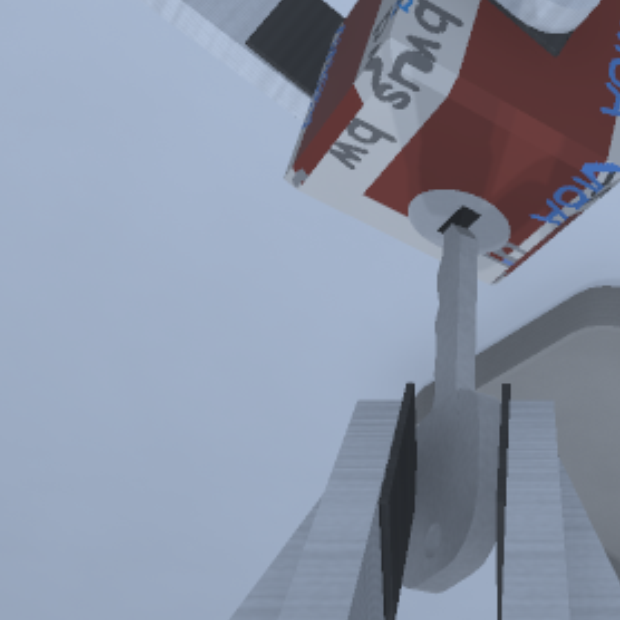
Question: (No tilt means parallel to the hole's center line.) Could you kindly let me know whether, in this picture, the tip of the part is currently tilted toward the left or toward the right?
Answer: The tip is tilted toward the left.
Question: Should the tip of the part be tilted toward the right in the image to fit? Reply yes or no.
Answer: yes
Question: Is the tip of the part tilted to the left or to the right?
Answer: The tip is tilted to the left.
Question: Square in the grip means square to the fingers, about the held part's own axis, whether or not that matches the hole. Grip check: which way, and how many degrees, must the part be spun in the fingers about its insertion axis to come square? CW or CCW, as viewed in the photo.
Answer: CCW 30°
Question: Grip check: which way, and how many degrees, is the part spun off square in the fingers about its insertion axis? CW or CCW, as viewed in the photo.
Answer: CW 30°
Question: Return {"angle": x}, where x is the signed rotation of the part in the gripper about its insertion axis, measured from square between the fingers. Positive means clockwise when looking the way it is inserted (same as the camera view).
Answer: {"angle": 30}
